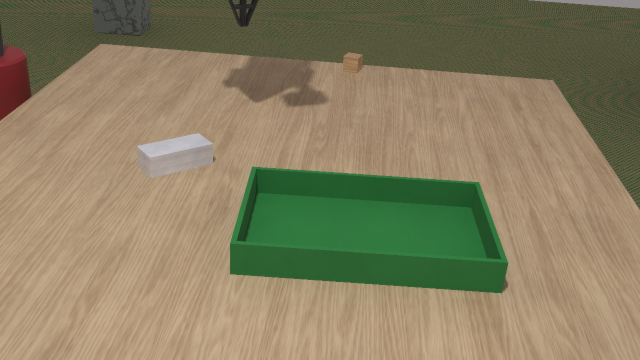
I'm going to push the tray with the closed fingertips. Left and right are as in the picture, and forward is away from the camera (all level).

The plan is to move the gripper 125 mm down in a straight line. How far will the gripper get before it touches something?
About 106 mm
